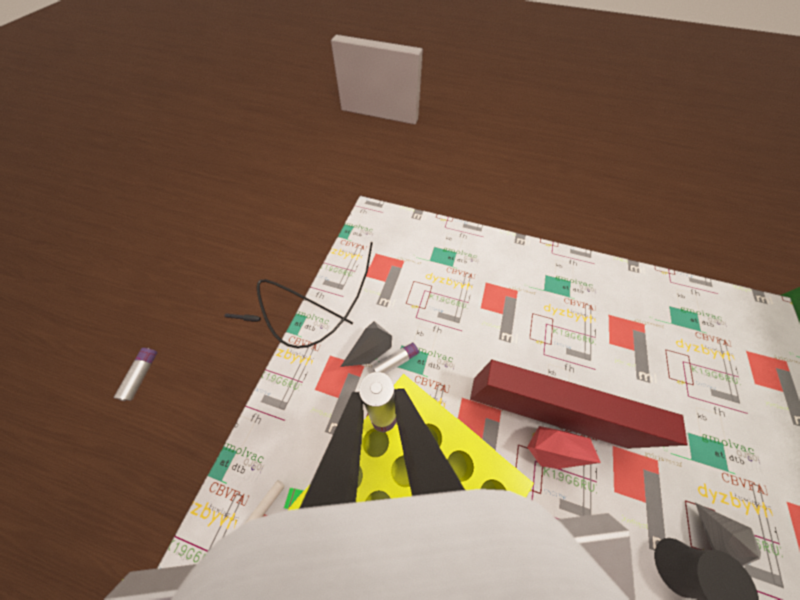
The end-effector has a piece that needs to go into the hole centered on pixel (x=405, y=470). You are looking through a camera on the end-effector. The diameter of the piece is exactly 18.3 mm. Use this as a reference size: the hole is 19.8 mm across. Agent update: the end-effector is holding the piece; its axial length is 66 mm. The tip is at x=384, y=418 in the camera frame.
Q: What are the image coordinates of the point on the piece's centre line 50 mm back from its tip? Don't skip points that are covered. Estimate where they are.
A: x=378, y=397
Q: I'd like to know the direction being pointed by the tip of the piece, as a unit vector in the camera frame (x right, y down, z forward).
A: [0.02, 0.58, 0.82]
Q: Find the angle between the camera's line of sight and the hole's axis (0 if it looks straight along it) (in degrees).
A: 2 deg
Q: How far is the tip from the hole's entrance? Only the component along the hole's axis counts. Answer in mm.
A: Unclear when looking along the axis: about 1 to 26 mm. A look from the side would settle it.
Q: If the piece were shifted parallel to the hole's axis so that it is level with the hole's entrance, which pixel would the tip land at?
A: x=384, y=421
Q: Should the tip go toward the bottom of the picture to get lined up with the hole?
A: yes
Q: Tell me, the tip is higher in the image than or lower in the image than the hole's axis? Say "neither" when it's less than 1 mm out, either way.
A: higher
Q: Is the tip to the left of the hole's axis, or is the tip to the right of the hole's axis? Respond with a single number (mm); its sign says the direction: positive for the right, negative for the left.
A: -15.2
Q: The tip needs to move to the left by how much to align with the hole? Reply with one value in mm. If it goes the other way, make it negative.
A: -15.2
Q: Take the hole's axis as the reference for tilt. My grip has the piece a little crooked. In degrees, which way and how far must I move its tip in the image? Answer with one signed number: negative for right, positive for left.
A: 2°
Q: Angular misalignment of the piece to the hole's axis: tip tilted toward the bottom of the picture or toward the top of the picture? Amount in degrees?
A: down, 6 deg
